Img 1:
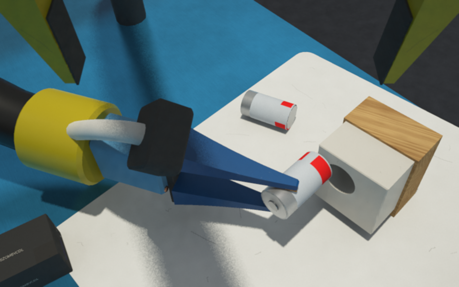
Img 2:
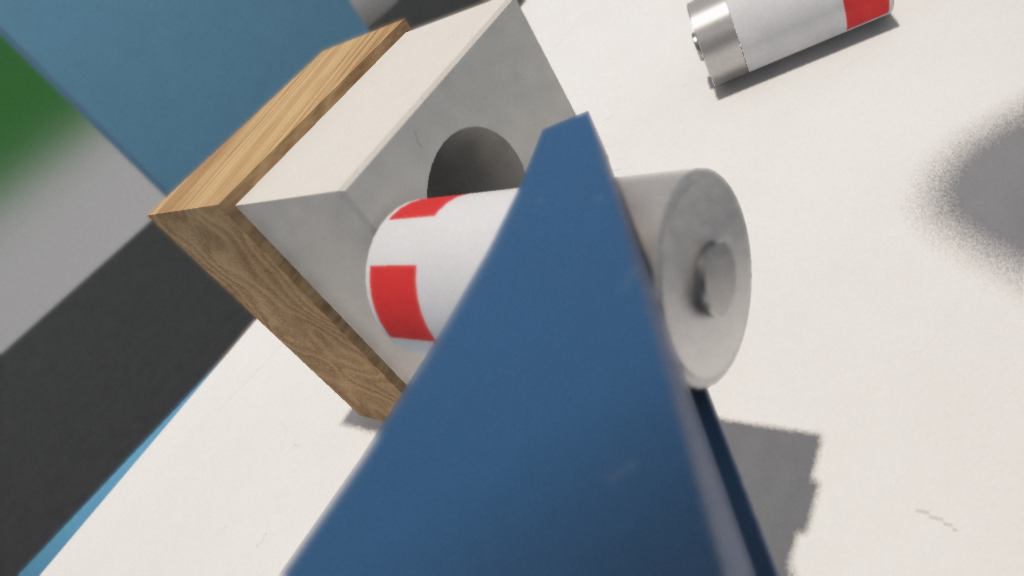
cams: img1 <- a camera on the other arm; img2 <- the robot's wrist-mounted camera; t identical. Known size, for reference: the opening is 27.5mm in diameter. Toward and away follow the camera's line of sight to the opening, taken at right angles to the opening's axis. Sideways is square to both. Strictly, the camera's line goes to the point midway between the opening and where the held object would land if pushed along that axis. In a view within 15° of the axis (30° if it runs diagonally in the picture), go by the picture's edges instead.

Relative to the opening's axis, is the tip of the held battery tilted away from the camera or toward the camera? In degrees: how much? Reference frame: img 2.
0°
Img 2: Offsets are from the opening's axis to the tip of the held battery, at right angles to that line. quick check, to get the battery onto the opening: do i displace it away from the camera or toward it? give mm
away from the camera, 14.6 mm
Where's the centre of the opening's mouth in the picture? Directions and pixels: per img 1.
x=339, y=179
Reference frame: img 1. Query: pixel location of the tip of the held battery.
x=318, y=164
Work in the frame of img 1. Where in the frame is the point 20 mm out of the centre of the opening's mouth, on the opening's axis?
x=322, y=195
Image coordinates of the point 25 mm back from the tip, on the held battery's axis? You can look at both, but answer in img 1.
x=296, y=184
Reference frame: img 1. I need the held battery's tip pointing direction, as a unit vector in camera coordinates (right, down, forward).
[0.72, -0.55, 0.42]
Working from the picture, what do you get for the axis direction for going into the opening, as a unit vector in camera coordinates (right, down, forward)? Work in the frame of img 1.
[0.72, -0.55, 0.42]
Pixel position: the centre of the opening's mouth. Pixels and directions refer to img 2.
x=483, y=202
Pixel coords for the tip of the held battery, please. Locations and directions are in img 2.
x=428, y=277
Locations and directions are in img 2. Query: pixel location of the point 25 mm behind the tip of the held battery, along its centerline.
x=544, y=277
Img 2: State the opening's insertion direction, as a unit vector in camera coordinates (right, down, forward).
[-0.75, -0.02, 0.66]
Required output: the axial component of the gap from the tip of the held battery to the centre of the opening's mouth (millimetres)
0.2
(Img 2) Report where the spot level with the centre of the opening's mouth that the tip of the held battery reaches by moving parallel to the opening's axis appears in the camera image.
x=427, y=277
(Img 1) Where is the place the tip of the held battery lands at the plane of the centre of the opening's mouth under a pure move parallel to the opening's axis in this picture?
x=318, y=164
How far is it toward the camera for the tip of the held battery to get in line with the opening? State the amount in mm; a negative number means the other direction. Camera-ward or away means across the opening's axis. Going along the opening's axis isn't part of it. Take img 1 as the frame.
6.3
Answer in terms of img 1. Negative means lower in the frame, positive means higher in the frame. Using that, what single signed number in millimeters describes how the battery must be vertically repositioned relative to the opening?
-18.1 mm
